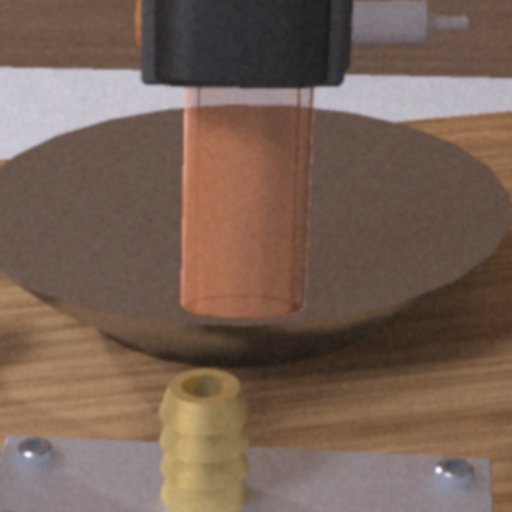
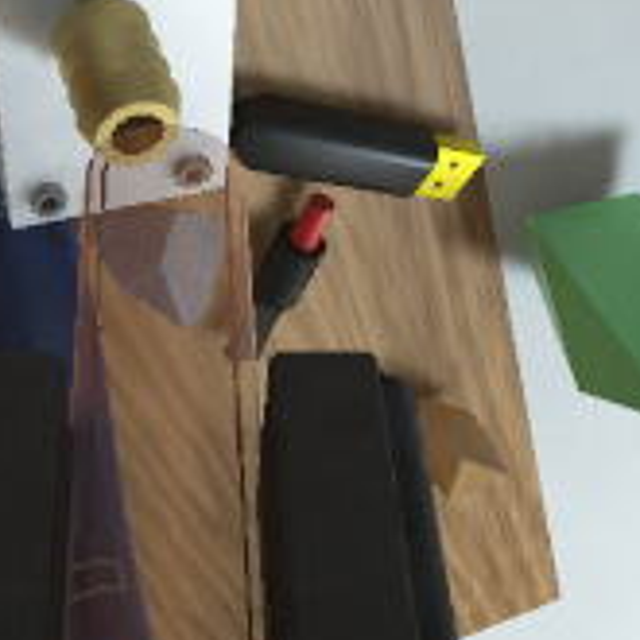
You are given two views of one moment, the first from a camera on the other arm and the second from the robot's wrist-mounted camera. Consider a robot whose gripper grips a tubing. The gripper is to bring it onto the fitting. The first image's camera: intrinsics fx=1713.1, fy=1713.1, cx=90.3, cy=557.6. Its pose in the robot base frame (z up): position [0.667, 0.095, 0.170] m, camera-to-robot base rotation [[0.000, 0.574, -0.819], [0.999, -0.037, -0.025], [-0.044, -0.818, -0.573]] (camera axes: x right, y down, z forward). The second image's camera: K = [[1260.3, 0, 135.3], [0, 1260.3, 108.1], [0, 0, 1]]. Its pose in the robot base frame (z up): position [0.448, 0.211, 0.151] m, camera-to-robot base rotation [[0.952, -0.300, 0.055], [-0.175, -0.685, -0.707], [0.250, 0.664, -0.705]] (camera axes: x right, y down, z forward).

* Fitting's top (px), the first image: (204,386)
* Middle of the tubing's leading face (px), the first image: (243,306)
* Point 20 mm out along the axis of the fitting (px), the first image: (203,255)
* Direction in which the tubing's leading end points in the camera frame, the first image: [0.00, 0.94, 0.34]
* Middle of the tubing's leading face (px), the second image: (164,179)
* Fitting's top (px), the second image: (137,134)
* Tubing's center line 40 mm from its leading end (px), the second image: (166,533)
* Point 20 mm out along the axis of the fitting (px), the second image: (186,264)
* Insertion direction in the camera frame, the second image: [-0.25, -0.66, 0.70]
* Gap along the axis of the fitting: 12.5 mm
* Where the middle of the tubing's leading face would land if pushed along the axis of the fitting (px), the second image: (135,101)
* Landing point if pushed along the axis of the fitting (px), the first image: (242,386)
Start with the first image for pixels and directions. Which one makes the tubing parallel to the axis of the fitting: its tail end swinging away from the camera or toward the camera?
Toward
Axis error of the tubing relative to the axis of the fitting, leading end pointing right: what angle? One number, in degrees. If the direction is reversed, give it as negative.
-1
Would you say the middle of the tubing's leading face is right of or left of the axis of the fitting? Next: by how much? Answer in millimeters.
Right, 5.4 mm
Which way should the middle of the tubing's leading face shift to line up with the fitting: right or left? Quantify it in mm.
Left, 5.4 mm
